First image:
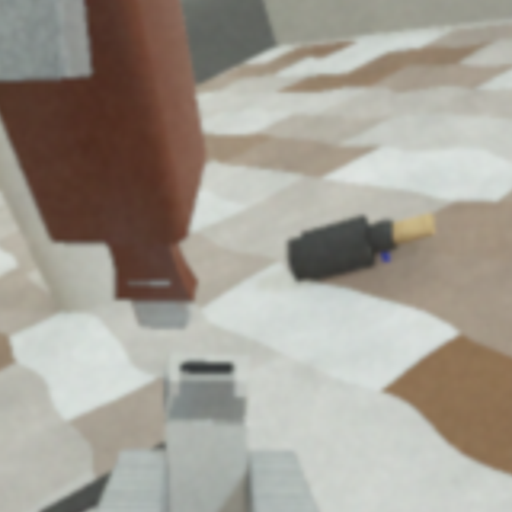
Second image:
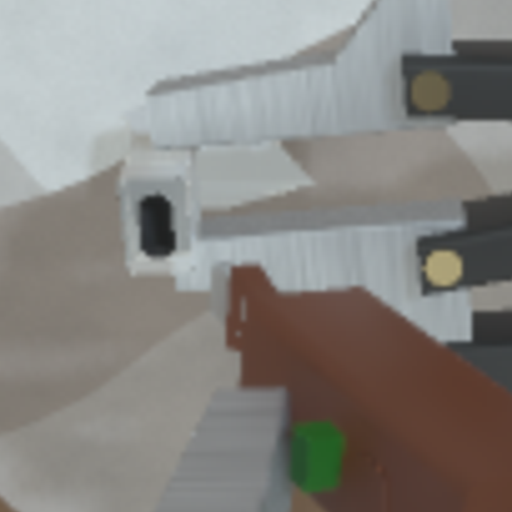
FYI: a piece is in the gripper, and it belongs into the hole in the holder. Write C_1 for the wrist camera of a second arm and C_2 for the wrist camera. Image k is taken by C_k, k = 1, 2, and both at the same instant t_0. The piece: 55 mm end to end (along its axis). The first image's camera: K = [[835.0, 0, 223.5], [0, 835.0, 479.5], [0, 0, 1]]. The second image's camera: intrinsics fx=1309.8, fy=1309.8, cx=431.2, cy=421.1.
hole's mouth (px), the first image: [207, 367]
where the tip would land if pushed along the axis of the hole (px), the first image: [167, 392]
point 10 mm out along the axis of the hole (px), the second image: [151, 253]

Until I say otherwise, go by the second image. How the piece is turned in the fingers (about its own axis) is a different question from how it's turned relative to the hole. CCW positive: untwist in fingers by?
+10°
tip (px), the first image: [164, 320]
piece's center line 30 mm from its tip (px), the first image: [98, 89]
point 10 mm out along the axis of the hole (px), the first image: [206, 294]

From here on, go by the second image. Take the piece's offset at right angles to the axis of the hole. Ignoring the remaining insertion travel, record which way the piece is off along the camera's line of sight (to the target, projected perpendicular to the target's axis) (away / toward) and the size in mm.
Away, 3 mm

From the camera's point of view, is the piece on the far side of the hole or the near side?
The far side
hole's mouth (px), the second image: [156, 226]

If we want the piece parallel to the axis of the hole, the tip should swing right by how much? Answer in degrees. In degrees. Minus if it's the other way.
26

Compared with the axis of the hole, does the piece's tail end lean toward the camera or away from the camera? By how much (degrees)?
away, 1 degree
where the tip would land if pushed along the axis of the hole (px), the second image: [223, 261]
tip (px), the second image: [221, 288]
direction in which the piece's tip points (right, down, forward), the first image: [0.13, 0.50, 0.86]

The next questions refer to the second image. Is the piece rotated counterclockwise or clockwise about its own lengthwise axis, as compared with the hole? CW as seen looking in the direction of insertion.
clockwise

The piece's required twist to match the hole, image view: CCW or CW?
CCW

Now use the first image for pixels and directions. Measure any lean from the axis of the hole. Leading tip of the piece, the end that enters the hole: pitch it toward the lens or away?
Toward the lens

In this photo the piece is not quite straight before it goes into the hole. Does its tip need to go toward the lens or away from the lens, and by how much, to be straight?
Toward the lens, 25°
